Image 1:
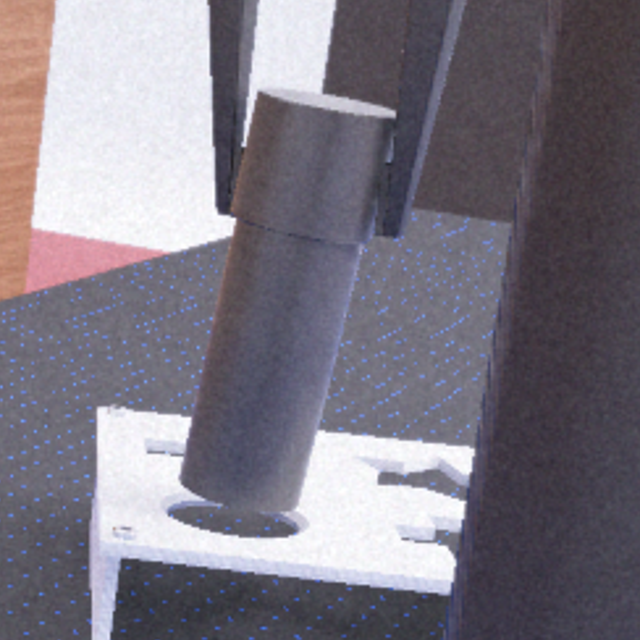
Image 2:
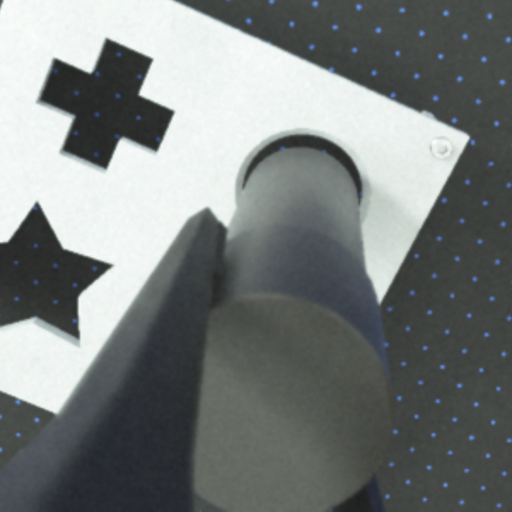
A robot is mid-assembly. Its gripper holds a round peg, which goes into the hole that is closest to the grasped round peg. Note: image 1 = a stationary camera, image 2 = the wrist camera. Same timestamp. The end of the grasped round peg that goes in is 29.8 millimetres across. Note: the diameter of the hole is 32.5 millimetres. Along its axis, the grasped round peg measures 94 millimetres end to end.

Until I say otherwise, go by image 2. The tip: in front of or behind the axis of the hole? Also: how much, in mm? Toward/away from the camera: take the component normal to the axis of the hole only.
Behind, 0.3 mm

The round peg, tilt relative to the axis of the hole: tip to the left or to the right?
Right

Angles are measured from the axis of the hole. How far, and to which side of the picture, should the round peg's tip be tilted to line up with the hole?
3° to the left

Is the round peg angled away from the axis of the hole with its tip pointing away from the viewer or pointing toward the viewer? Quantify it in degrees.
Away, 4 deg

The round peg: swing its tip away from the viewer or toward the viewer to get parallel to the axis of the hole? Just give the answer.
Toward

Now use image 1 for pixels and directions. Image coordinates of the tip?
(238, 489)

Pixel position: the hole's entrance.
(233, 513)

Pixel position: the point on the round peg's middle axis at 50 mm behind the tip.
(284, 291)

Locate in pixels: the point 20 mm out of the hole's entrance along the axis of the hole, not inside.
(245, 435)

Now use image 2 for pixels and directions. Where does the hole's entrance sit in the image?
(302, 194)

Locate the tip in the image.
(300, 203)

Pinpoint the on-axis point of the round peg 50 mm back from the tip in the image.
(289, 279)

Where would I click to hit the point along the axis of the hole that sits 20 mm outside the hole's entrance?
(303, 222)

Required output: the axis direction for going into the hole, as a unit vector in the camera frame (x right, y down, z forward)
[0.03, -0.22, 0.97]

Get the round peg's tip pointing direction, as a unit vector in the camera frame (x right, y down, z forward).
[0.08, -0.16, 0.98]

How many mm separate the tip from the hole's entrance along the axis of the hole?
6.0 mm

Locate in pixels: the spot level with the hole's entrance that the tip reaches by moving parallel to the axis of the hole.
(300, 195)

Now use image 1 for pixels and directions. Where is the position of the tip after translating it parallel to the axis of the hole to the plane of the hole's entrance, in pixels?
(235, 513)
